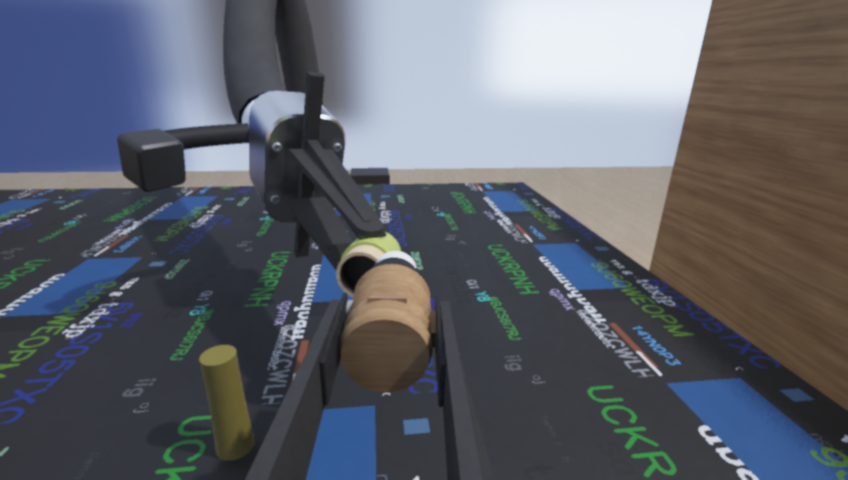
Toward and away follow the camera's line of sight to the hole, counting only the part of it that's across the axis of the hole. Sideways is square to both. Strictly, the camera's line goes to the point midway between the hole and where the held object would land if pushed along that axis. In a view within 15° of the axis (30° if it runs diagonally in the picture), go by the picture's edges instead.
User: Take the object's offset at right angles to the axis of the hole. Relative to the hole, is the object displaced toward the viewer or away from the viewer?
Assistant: Toward the viewer

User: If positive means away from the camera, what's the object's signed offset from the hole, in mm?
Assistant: -12.8 mm

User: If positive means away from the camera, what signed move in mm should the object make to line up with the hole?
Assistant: +12.8 mm

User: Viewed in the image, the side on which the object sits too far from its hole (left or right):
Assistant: Right

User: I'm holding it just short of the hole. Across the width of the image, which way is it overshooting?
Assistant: To the right.

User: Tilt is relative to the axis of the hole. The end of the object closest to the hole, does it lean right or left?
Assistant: It leans left.
